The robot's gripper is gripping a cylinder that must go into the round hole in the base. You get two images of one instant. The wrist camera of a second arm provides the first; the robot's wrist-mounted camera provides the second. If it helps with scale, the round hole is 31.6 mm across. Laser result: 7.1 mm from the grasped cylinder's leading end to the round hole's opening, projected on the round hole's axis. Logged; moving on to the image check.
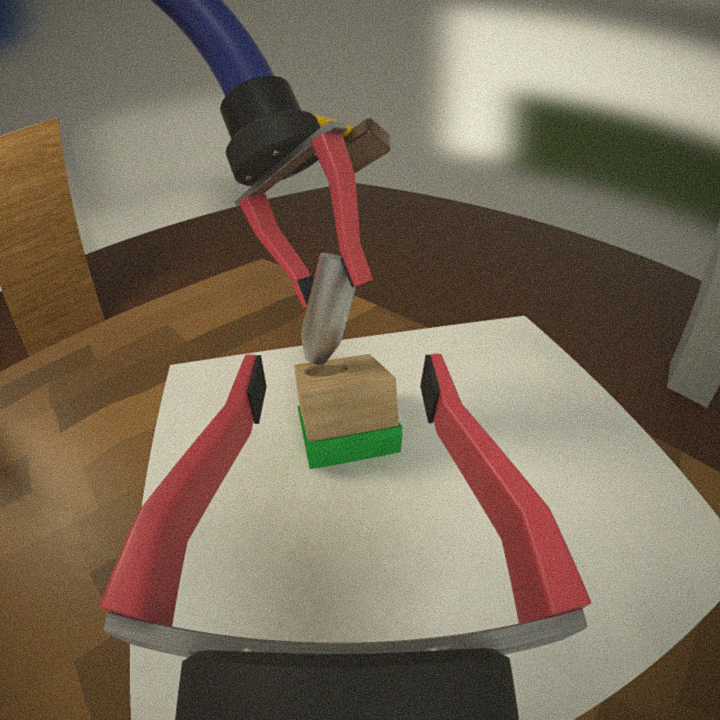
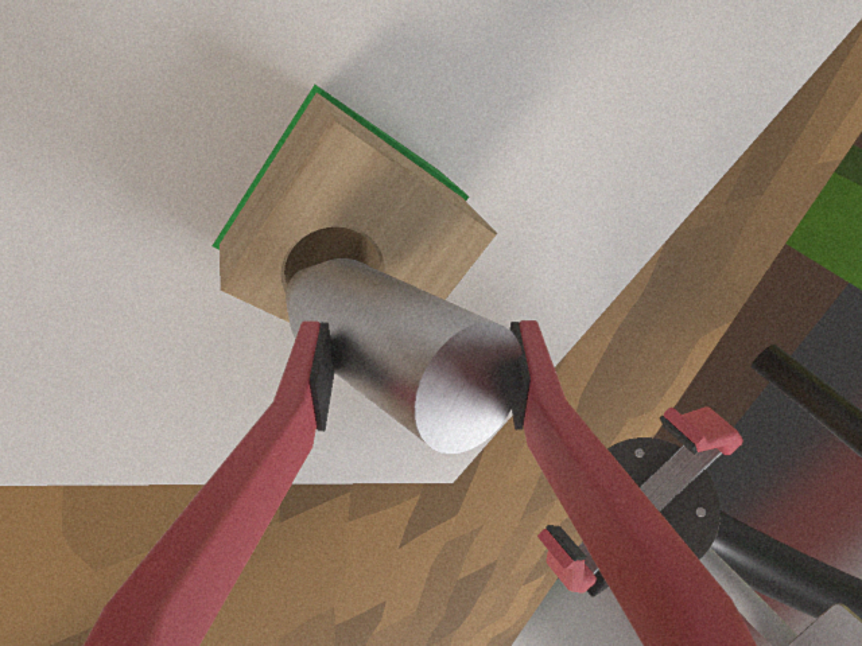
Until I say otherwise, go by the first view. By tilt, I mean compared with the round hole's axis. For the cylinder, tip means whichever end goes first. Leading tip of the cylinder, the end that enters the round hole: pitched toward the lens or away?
Away

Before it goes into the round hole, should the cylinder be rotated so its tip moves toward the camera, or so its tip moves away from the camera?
It should be rotated so its tip moves toward the camera.

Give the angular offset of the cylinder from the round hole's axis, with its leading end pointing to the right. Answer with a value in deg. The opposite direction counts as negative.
-20

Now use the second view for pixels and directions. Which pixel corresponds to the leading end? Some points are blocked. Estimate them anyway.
(310, 292)

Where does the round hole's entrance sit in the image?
(334, 273)

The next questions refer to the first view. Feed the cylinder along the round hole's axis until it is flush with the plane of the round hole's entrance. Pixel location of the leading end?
(316, 368)

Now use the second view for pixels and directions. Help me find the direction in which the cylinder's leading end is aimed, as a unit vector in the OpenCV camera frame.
[-0.60, -0.30, 0.74]

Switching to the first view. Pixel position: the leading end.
(315, 359)

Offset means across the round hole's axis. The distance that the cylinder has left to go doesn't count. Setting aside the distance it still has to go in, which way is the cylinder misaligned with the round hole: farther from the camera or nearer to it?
Farther

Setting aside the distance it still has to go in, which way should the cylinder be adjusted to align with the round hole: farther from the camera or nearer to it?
Nearer

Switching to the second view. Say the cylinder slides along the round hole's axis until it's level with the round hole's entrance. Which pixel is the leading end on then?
(307, 282)

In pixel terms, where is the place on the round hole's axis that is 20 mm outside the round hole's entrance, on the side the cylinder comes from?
(344, 302)

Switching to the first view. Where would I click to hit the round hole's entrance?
(326, 369)
